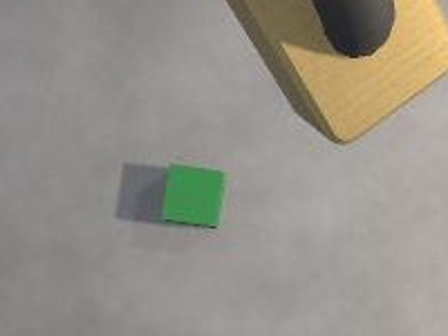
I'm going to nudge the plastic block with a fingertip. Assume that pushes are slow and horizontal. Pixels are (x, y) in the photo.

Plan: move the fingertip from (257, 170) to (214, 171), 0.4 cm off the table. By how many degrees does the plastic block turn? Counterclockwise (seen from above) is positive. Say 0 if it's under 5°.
31
